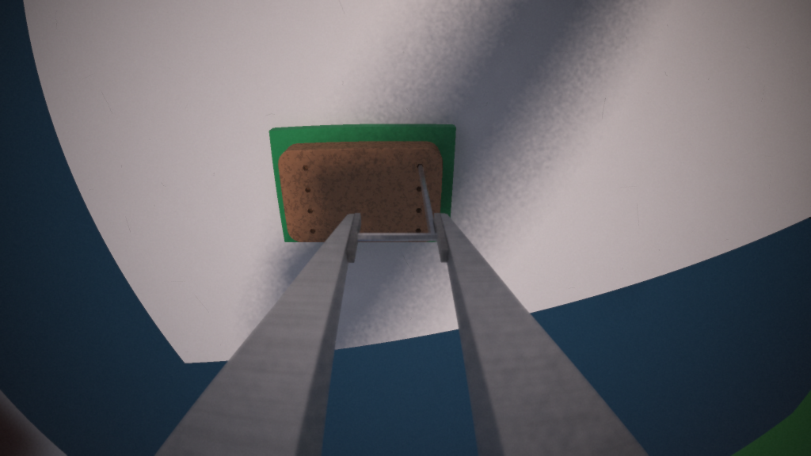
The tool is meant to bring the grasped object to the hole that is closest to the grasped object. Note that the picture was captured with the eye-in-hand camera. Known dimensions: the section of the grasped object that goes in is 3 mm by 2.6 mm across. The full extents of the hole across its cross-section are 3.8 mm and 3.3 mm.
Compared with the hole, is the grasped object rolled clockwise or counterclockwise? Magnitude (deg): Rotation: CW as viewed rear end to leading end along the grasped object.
Can't tell exactly from this view: somewhere between 29° clockwise and 18° counterclockwise. A closer look or another angle would help.

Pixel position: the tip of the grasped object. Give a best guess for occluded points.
(420, 167)

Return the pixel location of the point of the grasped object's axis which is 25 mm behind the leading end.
(423, 183)

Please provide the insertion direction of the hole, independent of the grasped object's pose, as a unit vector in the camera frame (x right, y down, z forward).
[-0.03, -0.48, 0.88]

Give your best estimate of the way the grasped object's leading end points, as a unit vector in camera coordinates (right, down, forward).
[-0.03, -0.48, 0.88]

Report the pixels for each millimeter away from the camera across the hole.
1.6

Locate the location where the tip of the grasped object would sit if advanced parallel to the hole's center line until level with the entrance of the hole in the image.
(420, 166)

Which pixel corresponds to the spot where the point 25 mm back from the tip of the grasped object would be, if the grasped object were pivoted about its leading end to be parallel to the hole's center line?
(423, 183)
